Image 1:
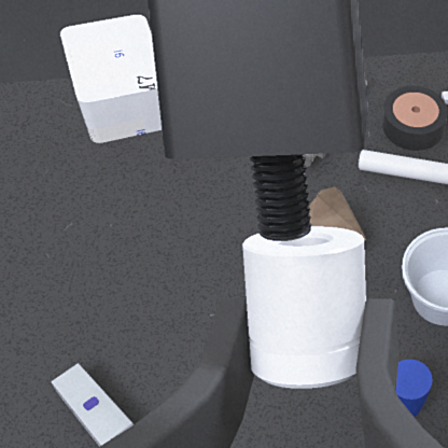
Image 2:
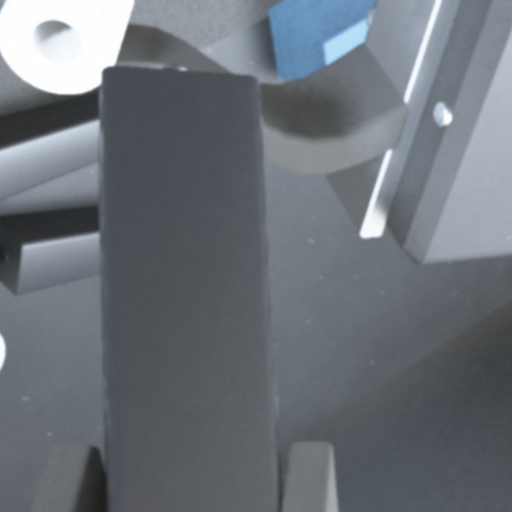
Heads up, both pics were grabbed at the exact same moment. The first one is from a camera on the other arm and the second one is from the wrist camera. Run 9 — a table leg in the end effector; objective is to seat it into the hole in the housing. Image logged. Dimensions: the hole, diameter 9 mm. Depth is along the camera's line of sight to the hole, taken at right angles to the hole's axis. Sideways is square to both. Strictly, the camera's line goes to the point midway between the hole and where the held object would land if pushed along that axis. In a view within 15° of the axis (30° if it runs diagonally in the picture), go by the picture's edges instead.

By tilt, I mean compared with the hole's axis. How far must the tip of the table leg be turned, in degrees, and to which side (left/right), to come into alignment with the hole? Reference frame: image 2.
9 degrees, right
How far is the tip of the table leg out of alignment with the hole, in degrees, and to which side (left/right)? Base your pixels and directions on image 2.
9 degrees, left
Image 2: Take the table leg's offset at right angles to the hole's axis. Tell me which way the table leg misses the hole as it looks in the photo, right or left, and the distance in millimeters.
Right, 21.4 millimeters
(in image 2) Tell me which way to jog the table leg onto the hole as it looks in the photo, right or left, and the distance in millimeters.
Left, 21.4 millimeters
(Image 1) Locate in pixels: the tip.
[285, 232]
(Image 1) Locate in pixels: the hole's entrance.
[303, 239]
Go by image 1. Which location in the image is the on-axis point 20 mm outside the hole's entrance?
[297, 123]
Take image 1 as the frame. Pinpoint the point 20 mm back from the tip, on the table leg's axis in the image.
[272, 98]
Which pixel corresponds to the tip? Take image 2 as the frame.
[175, 82]
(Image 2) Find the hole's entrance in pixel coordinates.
[56, 43]
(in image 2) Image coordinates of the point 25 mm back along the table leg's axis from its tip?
[178, 169]
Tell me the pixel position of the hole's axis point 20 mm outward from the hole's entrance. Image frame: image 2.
[33, 105]
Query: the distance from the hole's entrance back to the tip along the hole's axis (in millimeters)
6.2
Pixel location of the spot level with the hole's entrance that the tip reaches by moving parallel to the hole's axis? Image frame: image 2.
[179, 64]
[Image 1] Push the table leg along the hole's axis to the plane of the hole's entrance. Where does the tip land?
[287, 272]
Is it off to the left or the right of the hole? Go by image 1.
left
